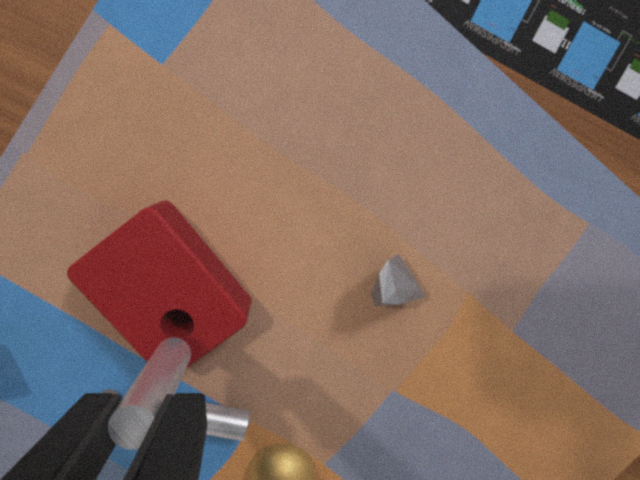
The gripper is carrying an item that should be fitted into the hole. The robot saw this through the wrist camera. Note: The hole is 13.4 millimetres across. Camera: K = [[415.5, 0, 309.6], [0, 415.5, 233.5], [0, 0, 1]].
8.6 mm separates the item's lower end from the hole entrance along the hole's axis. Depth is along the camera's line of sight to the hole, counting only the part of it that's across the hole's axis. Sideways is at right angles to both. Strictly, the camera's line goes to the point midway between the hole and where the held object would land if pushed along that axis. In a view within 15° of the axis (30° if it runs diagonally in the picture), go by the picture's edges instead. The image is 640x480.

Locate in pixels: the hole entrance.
[177, 324]
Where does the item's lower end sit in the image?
[173, 353]
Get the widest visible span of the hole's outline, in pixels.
34 px
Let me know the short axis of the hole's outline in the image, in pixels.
30 px
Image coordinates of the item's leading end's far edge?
[165, 367]
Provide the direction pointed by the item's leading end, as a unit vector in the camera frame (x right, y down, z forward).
[-0.08, -0.15, 0.99]
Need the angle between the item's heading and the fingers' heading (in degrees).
9°
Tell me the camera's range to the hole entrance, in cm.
18.0 cm
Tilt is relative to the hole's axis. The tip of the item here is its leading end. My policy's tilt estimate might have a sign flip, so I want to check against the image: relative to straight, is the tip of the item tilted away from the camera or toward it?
The tip is tilted away from the camera.
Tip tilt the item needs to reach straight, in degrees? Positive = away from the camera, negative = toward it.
-5°
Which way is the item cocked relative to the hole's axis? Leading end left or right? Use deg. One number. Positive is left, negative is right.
0
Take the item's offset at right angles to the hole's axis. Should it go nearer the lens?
Yes
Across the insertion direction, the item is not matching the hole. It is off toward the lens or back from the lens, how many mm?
Back from the lens, 6.8 mm.
